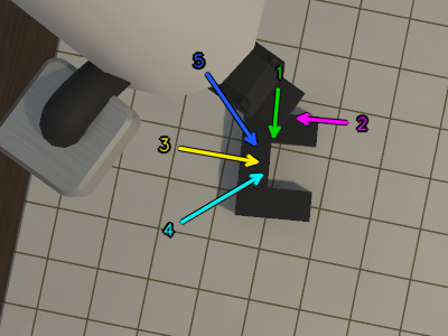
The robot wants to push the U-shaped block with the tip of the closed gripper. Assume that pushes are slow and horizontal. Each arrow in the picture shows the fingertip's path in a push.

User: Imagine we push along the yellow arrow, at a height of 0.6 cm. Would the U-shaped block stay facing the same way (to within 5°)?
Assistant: Yes
